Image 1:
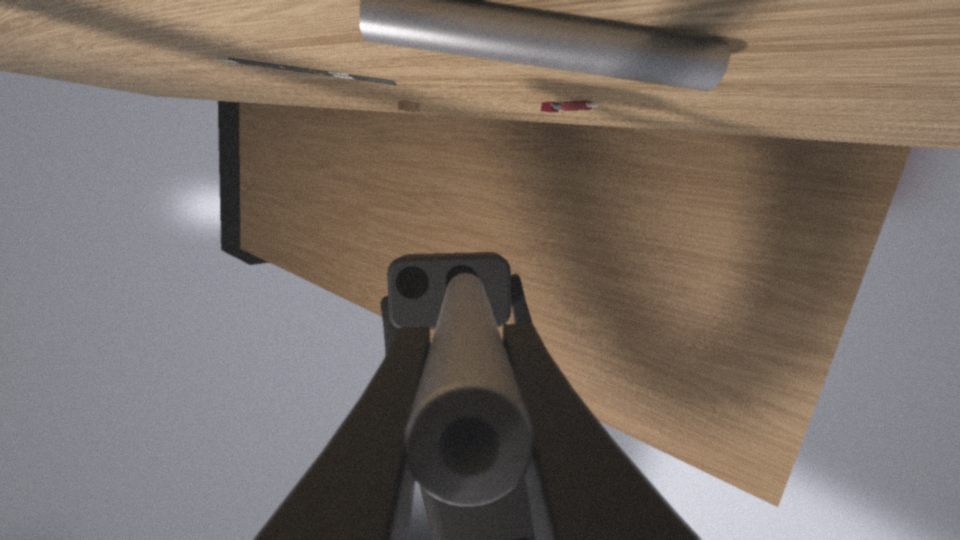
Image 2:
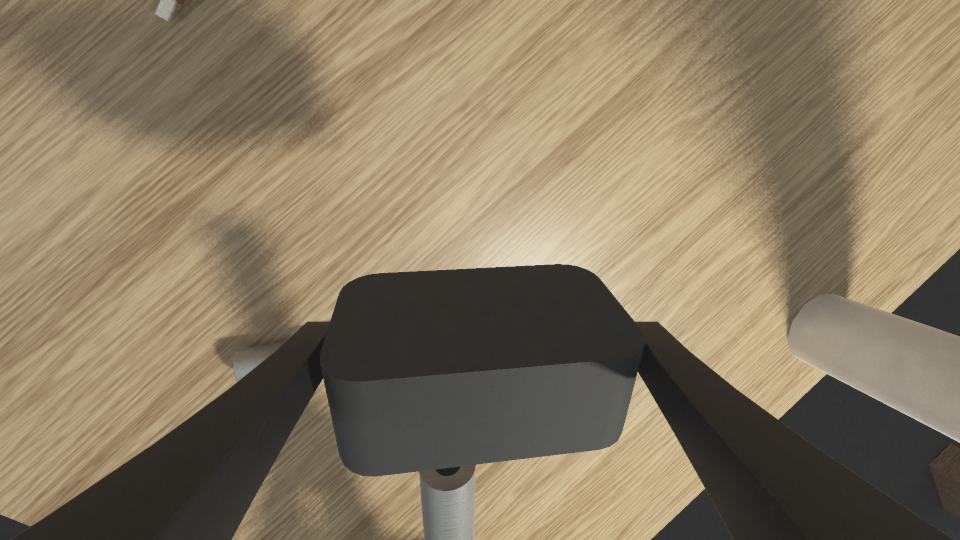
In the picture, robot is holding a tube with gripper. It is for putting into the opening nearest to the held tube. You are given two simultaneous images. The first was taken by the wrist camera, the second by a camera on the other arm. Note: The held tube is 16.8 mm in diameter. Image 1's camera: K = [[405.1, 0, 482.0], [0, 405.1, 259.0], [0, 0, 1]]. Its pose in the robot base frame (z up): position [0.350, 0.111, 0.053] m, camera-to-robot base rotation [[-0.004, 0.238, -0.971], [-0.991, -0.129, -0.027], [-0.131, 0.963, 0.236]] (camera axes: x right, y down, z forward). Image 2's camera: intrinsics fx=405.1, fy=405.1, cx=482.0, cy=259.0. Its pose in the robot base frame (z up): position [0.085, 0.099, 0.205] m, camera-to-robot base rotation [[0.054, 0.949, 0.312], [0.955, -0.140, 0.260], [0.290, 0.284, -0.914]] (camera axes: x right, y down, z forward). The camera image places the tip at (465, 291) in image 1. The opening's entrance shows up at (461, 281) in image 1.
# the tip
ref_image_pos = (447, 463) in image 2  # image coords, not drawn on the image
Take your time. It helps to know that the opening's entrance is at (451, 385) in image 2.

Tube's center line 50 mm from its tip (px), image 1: (466, 315)
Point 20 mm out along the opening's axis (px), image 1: (461, 286)
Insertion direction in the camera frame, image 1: [-0.05, -0.07, 1.00]
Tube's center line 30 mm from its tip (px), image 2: (449, 524)
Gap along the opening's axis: 29.5 mm
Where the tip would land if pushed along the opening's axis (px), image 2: (445, 388)
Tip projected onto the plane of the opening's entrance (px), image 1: (465, 283)
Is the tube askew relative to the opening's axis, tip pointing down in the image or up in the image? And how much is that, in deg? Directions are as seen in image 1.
0 deg
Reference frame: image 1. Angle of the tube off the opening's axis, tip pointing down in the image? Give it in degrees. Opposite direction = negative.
0
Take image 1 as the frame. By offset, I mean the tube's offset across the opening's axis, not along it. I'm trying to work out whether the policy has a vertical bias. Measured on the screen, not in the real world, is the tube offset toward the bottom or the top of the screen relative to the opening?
Bottom
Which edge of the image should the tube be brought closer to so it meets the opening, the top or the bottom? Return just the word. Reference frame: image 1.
top
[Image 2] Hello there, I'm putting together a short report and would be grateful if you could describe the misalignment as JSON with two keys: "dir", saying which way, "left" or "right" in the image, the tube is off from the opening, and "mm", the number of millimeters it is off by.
{"dir": "left", "mm": 1.7}
